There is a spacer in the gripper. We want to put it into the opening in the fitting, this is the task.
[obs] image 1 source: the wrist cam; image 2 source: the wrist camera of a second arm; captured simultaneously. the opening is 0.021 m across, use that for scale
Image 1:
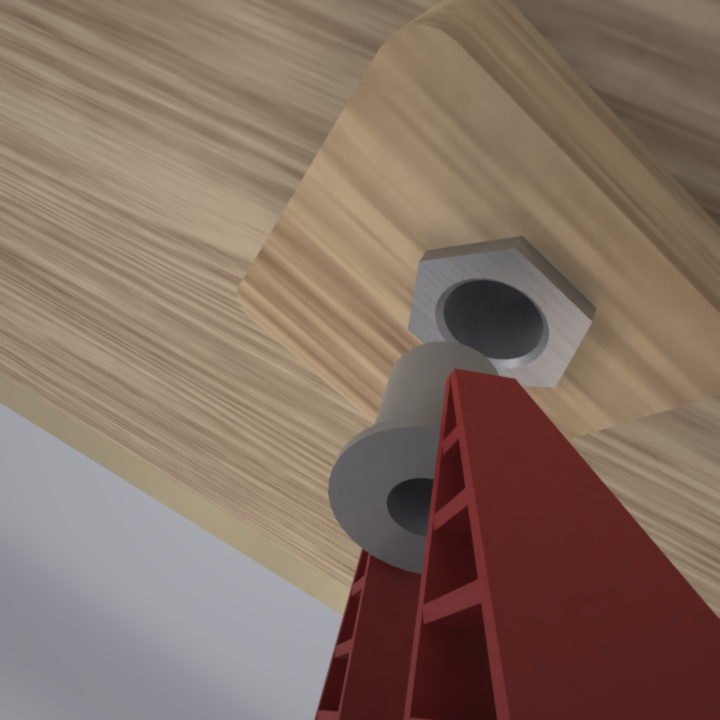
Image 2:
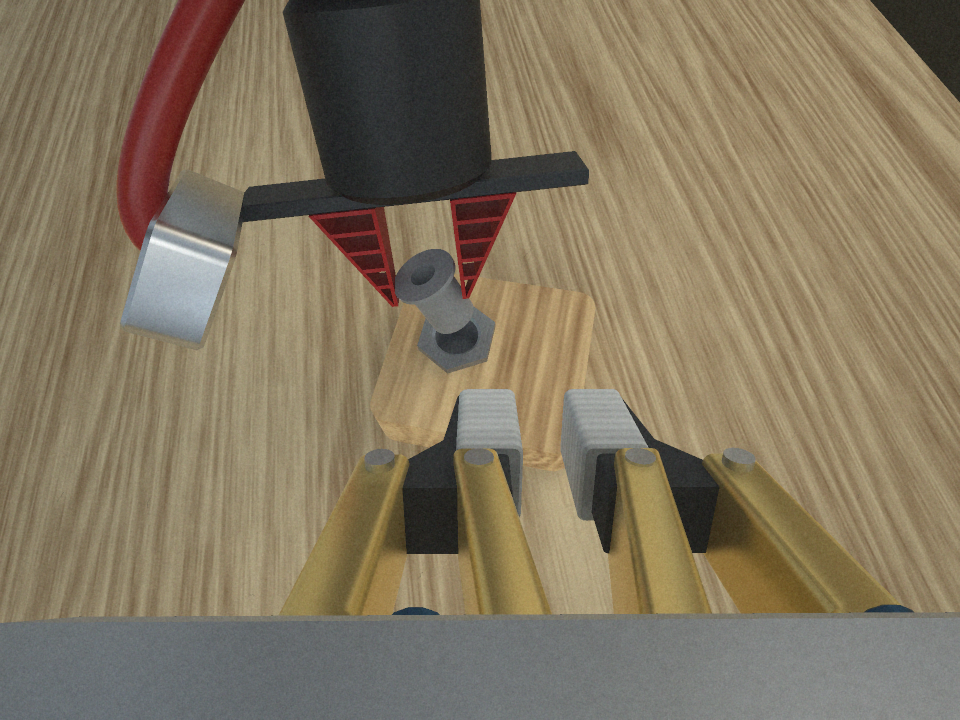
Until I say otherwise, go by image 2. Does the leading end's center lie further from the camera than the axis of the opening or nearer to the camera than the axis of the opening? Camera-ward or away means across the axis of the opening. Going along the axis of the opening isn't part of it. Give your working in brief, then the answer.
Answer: Image 2: leading end at (452, 314), opening at (456, 333)
Image 1: leading end at (444, 390), opening at (489, 326)
Let g be the gap along the axis, d the offset away from image 2's camera, and s the offset to the right in image 2
s ≈ -0.2 mm
In image 2 it looks 8.6 mm out along the axis: 0.52 g + 0.86 d = 8.6
In image 1 it looks 13.9 mm out along the axis: 0.69 g + 0.04 d + 0.73 s = 13.9
Solving: g = 20.5 mm, d = -2.4 mm
=> Nearer
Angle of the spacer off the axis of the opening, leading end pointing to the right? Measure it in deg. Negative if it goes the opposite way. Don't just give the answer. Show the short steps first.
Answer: Leading end at (452, 314)
20 mm back along its center line: (432, 287)
If it were straight, that would be at (448, 289)
The difference has a component of 15.5 px to the left
At about 2.38 px/mm, that's 15.5 / 2.38 = 6.5 mm
Its back end leans asin(6.5 / 20) = 19° that way, so its leading end points to the right
=> 19
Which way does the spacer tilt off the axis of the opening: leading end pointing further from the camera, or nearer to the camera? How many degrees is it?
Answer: Nearer, 10°
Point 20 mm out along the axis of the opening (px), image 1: (456, 395)
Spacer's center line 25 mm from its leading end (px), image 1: (430, 491)
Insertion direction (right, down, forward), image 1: [0.45, -0.66, 0.59]
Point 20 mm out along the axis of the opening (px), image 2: (452, 311)
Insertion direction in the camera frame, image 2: [0.05, 0.47, 0.88]
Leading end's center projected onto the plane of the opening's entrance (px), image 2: (456, 337)
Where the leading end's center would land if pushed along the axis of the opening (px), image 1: (479, 320)
